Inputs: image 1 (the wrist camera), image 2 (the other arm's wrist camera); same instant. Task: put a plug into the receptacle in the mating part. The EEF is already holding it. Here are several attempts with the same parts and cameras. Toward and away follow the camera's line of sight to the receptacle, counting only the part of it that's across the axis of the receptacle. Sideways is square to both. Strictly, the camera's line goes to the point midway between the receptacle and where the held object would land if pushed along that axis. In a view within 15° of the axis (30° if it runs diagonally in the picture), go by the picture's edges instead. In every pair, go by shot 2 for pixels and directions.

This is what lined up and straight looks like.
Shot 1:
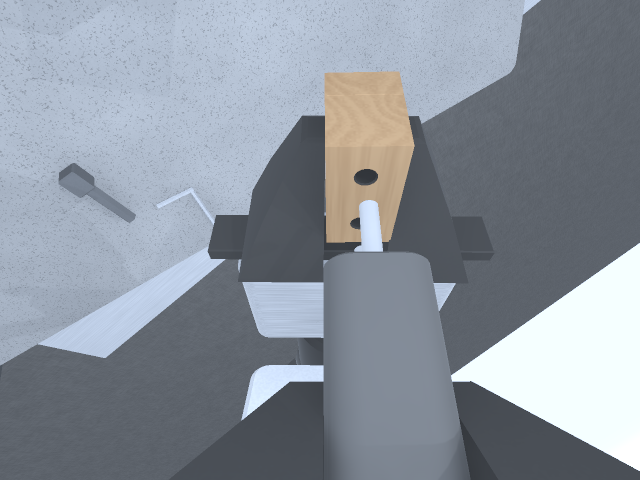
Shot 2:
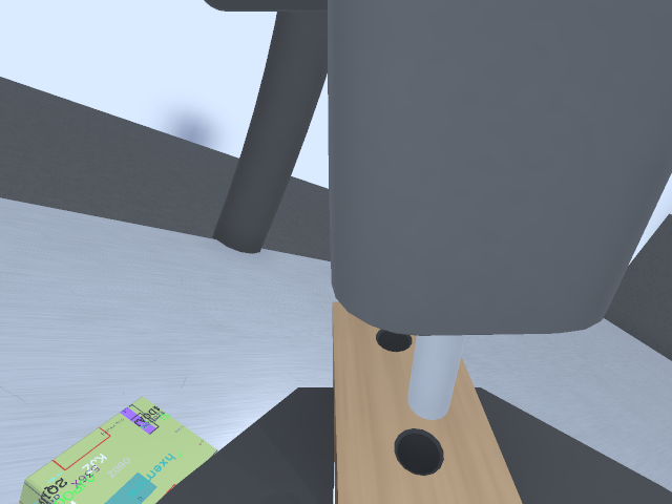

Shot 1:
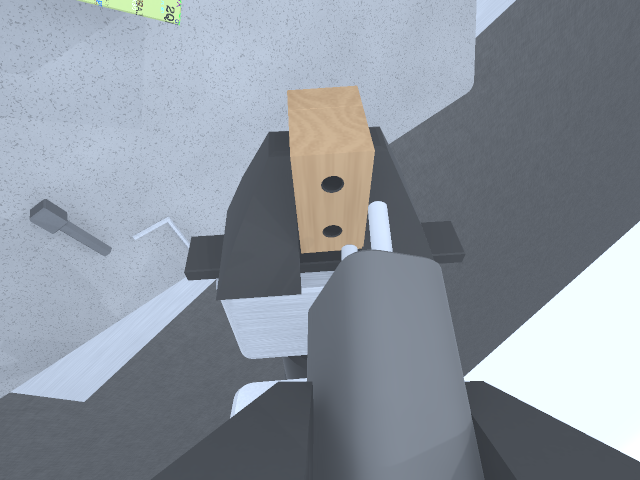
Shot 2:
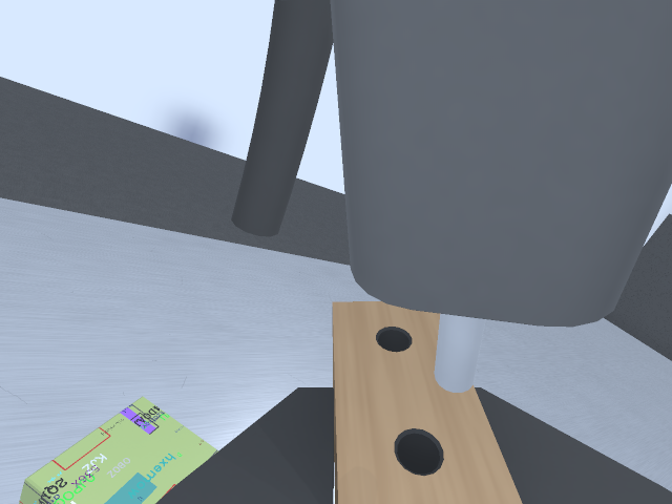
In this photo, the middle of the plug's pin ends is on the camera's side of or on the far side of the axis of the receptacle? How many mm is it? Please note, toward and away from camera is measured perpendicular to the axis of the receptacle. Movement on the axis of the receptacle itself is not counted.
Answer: 4.9 mm to the far side
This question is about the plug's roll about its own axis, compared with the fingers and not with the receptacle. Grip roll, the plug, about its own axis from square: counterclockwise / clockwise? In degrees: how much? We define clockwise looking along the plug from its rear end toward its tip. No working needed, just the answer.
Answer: 17° clockwise
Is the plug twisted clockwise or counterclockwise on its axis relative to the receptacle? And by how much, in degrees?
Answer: 17° clockwise
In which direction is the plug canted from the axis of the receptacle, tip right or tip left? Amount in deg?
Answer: 3° right
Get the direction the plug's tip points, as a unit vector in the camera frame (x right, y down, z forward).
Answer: [0.08, 0.82, 0.57]

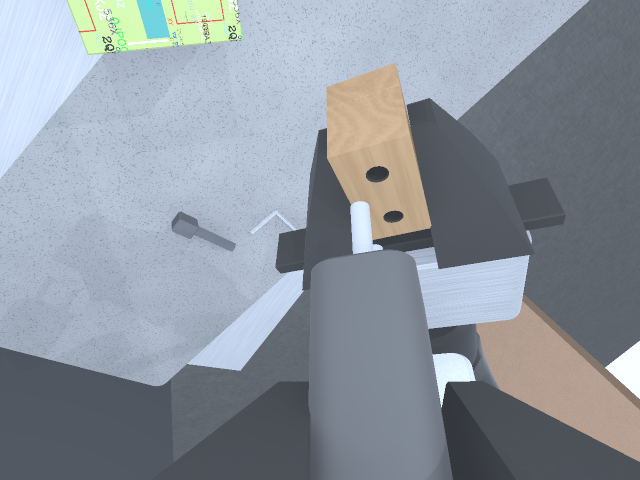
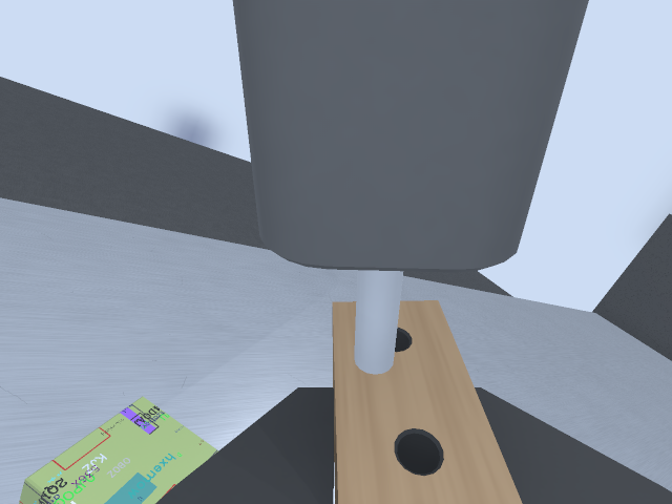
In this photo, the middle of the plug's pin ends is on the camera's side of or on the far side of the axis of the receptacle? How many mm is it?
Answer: 2.4 mm to the far side
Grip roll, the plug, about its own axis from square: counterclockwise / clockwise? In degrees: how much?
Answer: 16° counterclockwise
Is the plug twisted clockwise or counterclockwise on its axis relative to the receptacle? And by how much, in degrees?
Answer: 4° clockwise
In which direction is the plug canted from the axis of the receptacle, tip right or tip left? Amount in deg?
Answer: 0°
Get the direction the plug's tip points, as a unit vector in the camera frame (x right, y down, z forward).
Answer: [0.00, 0.86, 0.51]

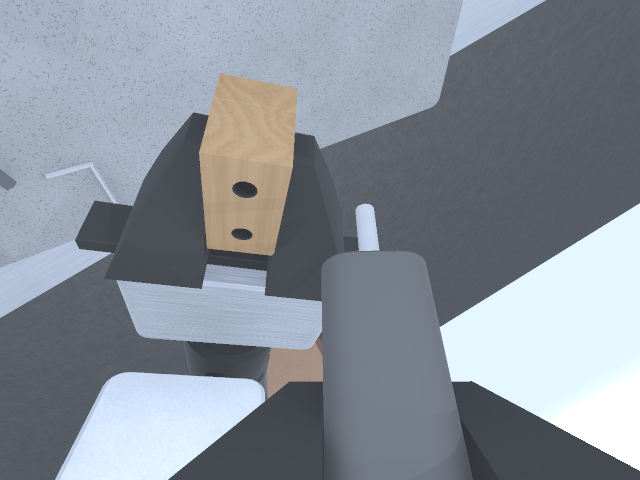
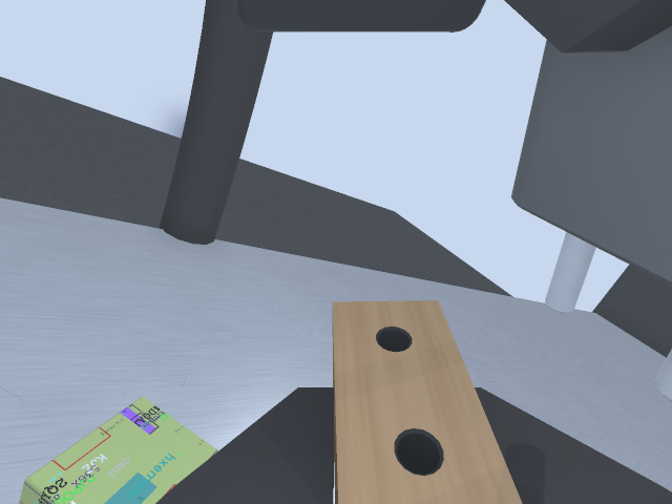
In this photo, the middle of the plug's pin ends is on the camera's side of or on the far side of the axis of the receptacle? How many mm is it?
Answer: 20.0 mm to the far side
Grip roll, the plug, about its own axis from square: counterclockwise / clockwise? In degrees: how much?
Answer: 0°
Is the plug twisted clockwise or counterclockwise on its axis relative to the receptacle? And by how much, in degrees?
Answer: 14° counterclockwise
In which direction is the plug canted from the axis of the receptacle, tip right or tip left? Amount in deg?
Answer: 2° right
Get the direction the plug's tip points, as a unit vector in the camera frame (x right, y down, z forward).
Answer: [0.00, 0.89, 0.46]

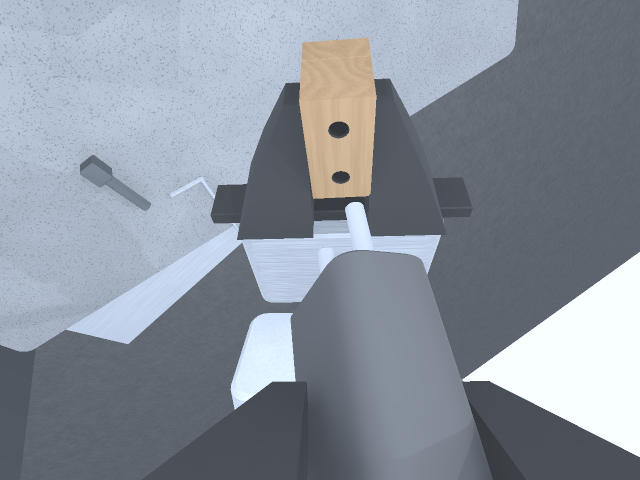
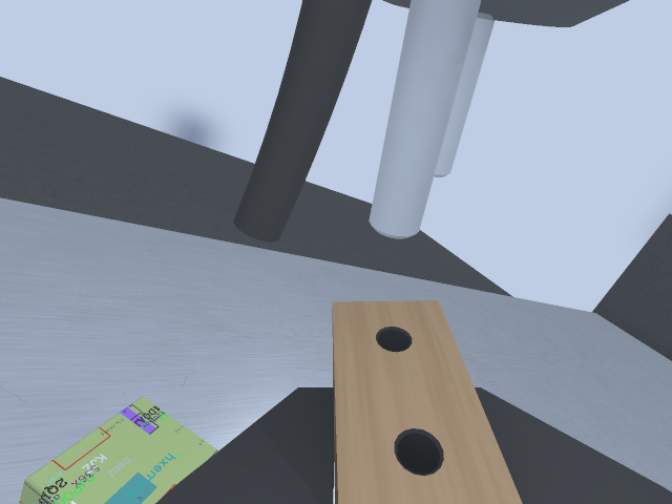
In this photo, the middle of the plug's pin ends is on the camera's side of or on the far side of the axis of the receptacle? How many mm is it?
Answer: 1.3 mm to the far side
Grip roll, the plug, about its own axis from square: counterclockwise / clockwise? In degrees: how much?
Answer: 21° clockwise
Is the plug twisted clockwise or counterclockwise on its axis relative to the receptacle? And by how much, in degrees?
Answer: 24° clockwise
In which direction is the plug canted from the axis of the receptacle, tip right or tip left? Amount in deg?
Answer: 7° left
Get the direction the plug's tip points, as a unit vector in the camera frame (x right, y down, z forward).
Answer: [-0.13, 0.85, 0.51]

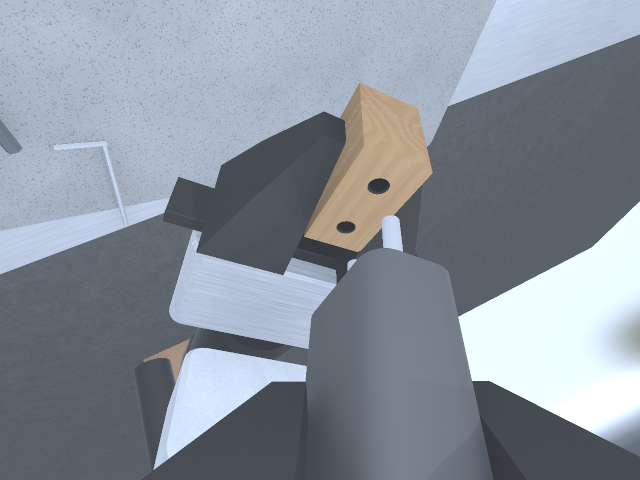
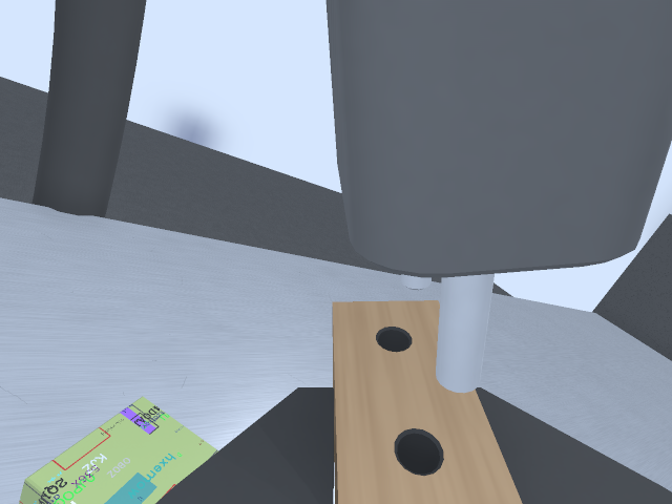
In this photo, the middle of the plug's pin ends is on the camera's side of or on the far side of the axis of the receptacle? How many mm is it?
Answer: 0.9 mm to the far side
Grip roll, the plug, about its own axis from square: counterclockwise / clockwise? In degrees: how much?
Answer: 24° clockwise
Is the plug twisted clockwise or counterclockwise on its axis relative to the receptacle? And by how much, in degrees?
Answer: 1° counterclockwise
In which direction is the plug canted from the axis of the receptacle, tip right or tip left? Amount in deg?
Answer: 5° right
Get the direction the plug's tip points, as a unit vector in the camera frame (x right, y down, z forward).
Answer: [0.07, 0.89, 0.45]
